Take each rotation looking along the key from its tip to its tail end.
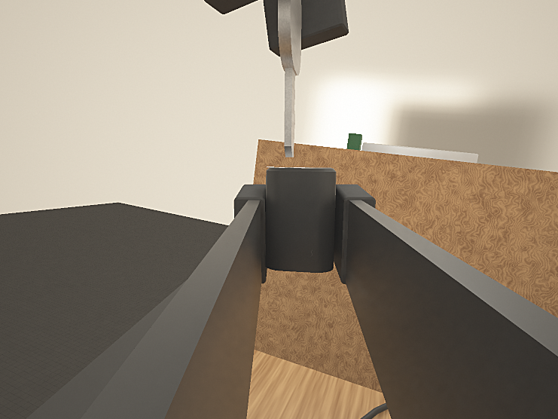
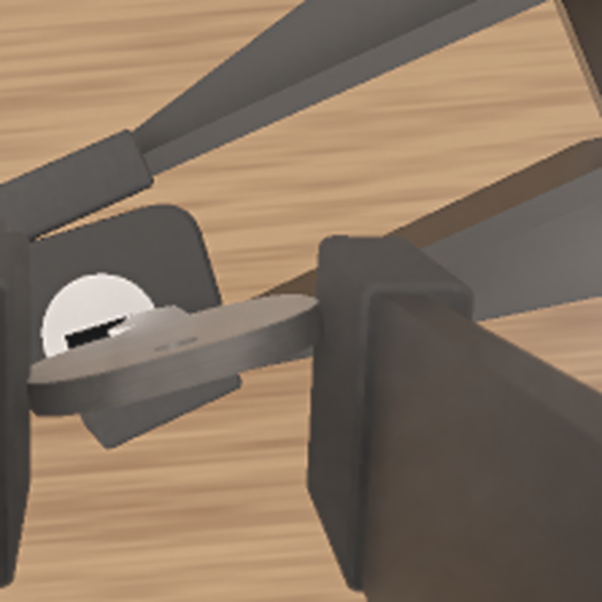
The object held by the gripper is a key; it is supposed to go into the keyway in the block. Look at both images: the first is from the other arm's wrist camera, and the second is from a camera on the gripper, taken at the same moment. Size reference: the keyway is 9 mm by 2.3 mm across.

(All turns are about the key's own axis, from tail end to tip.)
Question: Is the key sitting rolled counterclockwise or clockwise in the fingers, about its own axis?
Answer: clockwise
